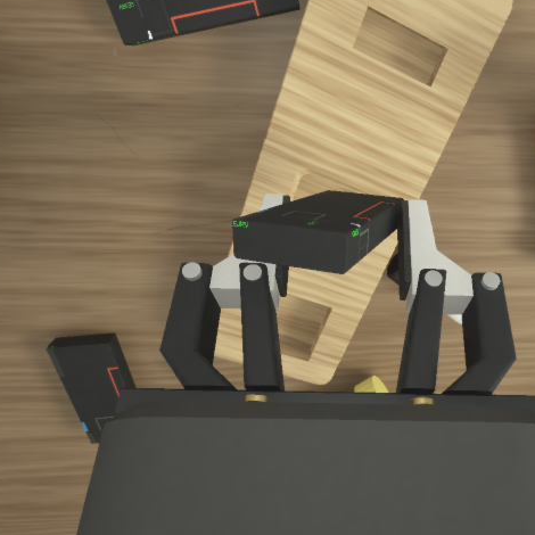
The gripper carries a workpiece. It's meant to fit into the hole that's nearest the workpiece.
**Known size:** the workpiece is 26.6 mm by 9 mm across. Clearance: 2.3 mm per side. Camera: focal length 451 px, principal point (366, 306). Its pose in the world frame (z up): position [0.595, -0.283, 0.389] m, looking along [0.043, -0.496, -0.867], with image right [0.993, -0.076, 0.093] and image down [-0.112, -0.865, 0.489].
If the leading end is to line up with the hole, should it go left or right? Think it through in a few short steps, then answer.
Leading end at (363, 207), hole at (336, 206)
Gap along the axis ≈ 20.1 mm
Pushed straight in, it lands at (359, 191)
Its miss has a component of 25.0 px right
Scale that way ≈ 2.72 px/mm
Offset = 25.0 / 2.72 = 9.2 mm
So: Left
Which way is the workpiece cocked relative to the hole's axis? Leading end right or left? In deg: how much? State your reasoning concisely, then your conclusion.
Leading end at (363, 207)
50 mm back along its center line: (301, 239)
If it were straight, that would be at (382, 272)
The difference has a component of 72.7 px left
At about 4.36 px/mm, that's 72.7 / 4.36 = 16.7 mm
Its tail end leans asin(16.7 / 50) = 20° that way, so its leading end points right
So: Right, 20°
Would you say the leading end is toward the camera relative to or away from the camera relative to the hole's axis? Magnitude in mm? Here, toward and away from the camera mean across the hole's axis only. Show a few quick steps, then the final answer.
Leading end at (363, 207), hole at (336, 206)
Gap along the axis ≈ 20.1 mm
Pushed straight in, it lands at (359, 191)
Its miss has a component of 10.0 px toward the camera
Scale that way ≈ 2.69 px/mm
Offset = 10.0 / 2.69 = 3.7 mm
So: Toward, 3.7 mm
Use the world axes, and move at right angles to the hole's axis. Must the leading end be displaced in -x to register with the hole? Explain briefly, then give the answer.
Move right ≈ -9.2 mm, along [1.00, 0.10, 0.00]
Move away from the camera ≈ 3.7 mm, along [0.10, -1.00, 0.00]
x: -9.2 × 1.0 + 3.7 × 0.1 = -8.8 mm
So: Yes
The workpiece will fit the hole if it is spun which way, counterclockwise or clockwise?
clockwise
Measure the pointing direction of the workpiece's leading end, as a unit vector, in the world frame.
[0.35, -0.17, -0.92]
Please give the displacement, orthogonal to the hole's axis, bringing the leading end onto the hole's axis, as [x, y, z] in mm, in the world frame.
[-8.8, -4.6, 0.0]
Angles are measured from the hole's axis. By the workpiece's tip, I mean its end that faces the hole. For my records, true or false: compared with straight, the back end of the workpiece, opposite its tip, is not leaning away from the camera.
True
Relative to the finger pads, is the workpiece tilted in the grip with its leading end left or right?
Right
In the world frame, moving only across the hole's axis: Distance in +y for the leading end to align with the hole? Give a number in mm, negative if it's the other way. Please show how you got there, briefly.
Move right ≈ -9.2 mm, along [1.00, 0.10, 0.00]
Move away from the camera ≈ 3.7 mm, along [0.10, -1.00, 0.00]
y: -9.2 × 0.1 + 3.7 × -1.0 = -4.6 mm
So: -4.6
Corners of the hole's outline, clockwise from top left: (302, 172), (382, 204), (367, 237), (290, 207)
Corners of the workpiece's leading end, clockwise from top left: (326, 189), (404, 198), (402, 226), (325, 217)
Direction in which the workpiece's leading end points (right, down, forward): [0.28, -0.34, 0.90]
